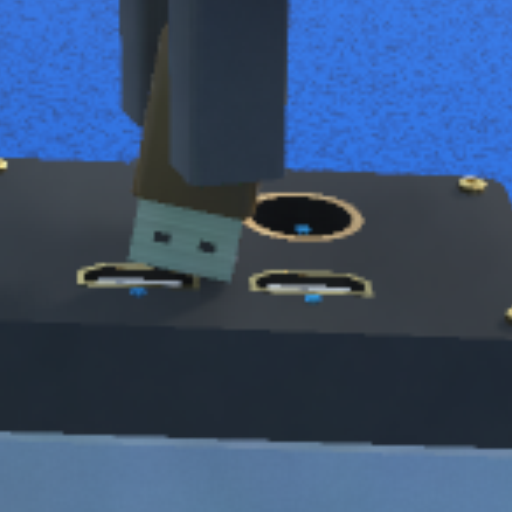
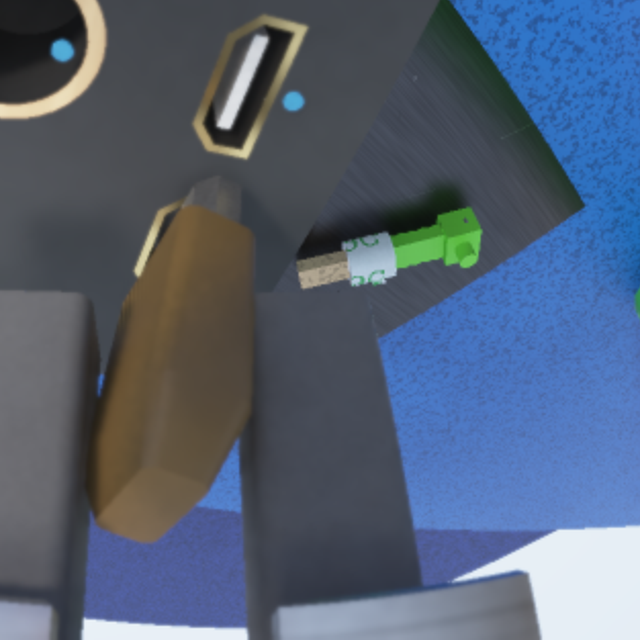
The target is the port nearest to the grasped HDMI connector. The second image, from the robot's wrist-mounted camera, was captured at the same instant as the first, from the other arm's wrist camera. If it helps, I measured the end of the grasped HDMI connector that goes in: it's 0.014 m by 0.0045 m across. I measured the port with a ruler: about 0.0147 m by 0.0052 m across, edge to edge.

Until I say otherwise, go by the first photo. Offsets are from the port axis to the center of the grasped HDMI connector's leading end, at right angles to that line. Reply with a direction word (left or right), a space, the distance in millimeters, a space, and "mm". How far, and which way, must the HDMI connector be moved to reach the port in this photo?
left 6 mm

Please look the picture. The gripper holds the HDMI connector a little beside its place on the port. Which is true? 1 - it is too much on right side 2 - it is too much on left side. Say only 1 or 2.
1

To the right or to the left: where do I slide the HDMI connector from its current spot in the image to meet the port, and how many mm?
To the left, 6 mm

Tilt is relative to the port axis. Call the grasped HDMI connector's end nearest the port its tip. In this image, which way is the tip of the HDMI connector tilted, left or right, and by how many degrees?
Left, 8 degrees

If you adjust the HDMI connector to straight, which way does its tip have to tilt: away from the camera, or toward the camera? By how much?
Away from the camera, 13 degrees
